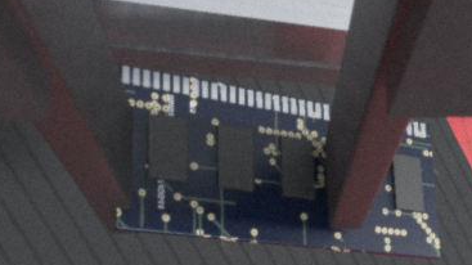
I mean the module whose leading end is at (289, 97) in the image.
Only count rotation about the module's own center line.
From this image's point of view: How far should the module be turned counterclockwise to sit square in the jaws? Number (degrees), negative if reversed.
22.1
